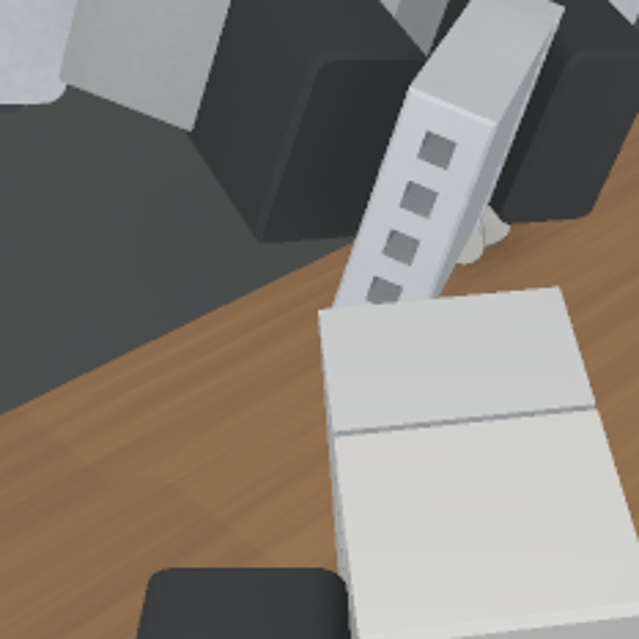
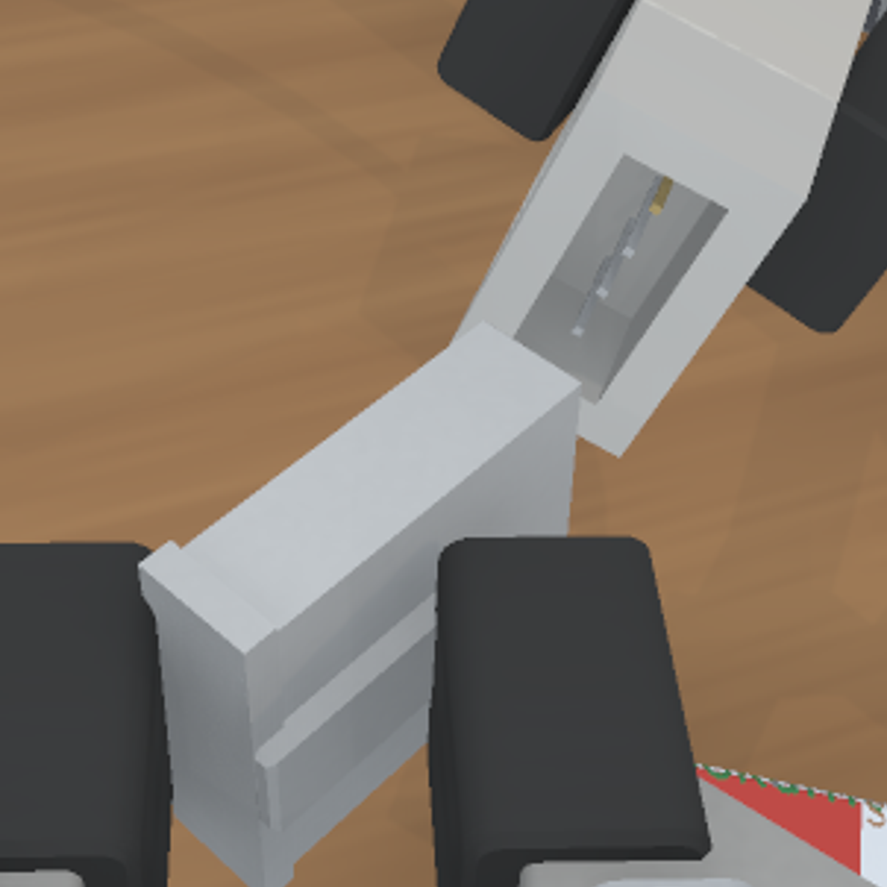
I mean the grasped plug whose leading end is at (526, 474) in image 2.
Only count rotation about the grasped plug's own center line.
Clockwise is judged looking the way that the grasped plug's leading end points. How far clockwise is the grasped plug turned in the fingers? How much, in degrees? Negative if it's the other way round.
-2
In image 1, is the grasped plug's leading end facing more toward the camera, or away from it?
toward
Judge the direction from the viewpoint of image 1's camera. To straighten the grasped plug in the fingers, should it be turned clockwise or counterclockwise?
counterclockwise
